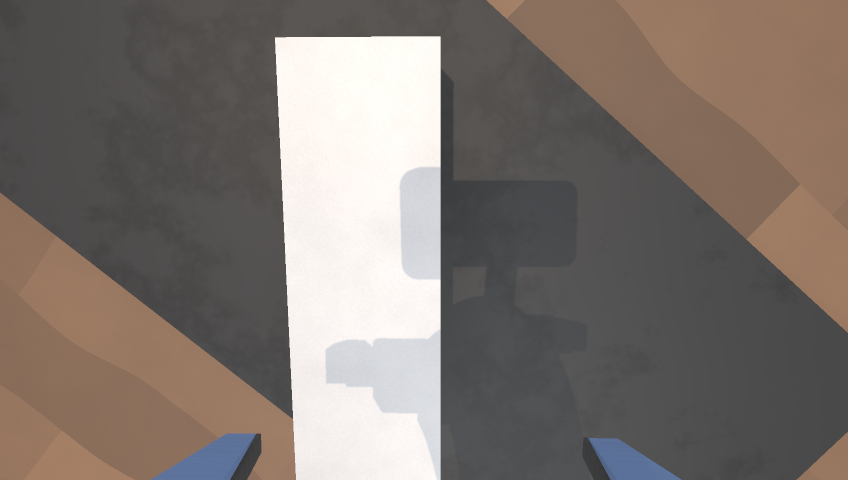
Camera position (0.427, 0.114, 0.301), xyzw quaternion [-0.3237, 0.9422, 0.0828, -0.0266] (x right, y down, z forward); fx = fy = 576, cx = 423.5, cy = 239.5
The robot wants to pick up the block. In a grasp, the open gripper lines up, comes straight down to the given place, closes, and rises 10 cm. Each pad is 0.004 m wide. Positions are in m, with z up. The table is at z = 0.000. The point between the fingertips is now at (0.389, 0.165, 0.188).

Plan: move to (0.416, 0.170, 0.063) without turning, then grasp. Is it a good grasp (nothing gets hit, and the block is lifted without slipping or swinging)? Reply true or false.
true

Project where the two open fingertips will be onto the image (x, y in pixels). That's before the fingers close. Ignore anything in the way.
(286, 261) and (447, 263)

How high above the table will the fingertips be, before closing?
0.063 m
